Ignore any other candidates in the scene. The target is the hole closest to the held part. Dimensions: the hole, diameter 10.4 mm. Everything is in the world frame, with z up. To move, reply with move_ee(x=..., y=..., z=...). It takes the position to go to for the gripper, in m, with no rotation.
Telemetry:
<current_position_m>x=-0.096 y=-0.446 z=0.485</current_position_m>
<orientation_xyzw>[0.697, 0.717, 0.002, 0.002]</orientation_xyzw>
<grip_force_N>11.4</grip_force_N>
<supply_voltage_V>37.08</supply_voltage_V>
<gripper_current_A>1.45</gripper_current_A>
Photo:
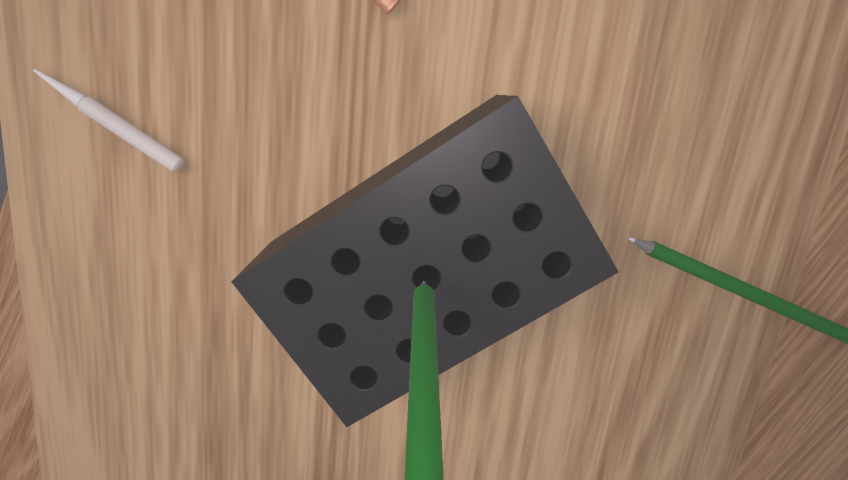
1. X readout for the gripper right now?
-0.096
